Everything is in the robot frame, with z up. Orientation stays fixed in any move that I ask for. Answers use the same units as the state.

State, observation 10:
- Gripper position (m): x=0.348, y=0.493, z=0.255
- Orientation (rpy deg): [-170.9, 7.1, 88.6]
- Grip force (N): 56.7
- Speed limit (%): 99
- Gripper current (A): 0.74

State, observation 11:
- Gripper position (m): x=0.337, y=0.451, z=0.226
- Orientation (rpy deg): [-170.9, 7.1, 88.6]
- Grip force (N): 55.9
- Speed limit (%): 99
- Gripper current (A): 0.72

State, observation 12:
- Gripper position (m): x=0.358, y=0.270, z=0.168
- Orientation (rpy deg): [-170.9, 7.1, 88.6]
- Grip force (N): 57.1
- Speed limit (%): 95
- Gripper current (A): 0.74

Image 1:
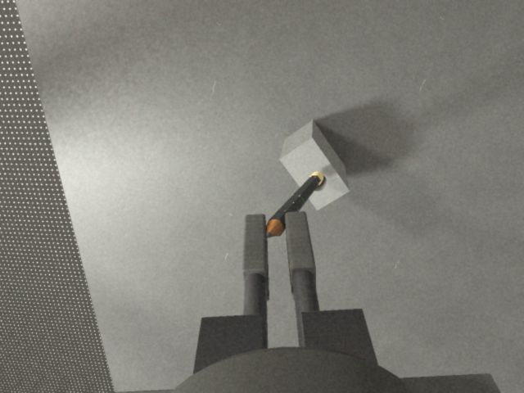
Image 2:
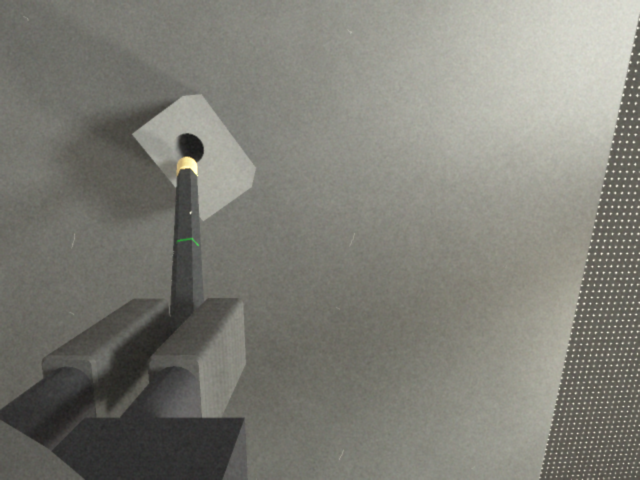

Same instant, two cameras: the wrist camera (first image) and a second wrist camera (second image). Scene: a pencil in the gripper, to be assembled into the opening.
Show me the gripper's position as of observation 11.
x=0.337, y=0.451, z=0.226
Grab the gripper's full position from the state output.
x=0.358, y=0.270, z=0.168
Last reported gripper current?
0.74 A
